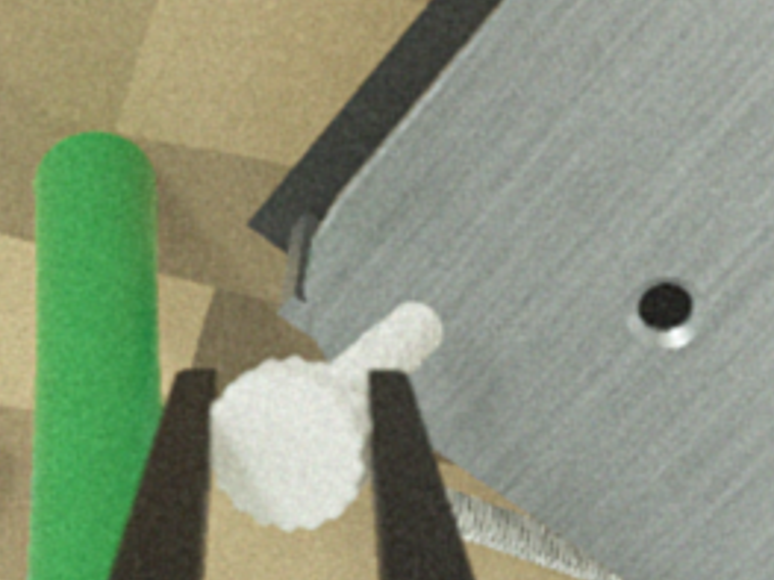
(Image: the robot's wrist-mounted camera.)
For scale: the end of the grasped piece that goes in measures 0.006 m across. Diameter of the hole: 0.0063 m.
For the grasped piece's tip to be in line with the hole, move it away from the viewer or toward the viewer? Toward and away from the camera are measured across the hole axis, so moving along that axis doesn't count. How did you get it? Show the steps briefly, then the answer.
Tip at (415, 328), hole at (666, 312)
Gap along the axis ≈ 12.4 mm
Pushed straight in, it lands at (416, 277)
Its miss has a component of 60.9 px toward the viewer
Scale that way ≈ 8.04 px/mm
Offset = 60.9 / 8.04 = 7.6 mm
=> Away
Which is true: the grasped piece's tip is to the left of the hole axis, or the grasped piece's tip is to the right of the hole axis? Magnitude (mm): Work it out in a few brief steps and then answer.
Tip at (415, 328), hole at (666, 312)
Gap along the axis ≈ 12.4 mm
Pushed straight in, it lands at (416, 277)
Its miss has a component of 244.4 px to the left
Scale that way ≈ 9.06 px/mm
Offset = 244.4 / 9.06 = 27.0 mm
=> 27.0 mm left
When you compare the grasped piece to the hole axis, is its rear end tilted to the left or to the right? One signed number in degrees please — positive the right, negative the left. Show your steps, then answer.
Tip at (415, 328)
30 mm back along its center line: (324, 412)
If it were straight, that would be at (411, 480)
The difference has a component of 77.5 px to the left
At about 10.93 px/mm, that's 77.5 / 10.93 = 7.1 mm
Its rear end leans asin(7.1 / 30) = 14° that way, so its tip points to the right
=> -14
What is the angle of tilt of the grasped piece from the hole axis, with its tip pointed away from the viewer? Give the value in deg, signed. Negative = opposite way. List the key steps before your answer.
Tip at (415, 328)
30 mm back along its center line: (324, 412)
If it were straight, that would be at (411, 480)
The difference has a component of 66.3 px toward the viewer
At about 9.51 px/mm, that's 66.3 / 9.51 = 7.0 mm
Its rear end leans asin(7.0 / 30) = 13° that way, so its tip points away from the viewer
=> 13
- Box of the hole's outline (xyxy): [638, 287, 694, 337]
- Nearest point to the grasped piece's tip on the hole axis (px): (679, 365)
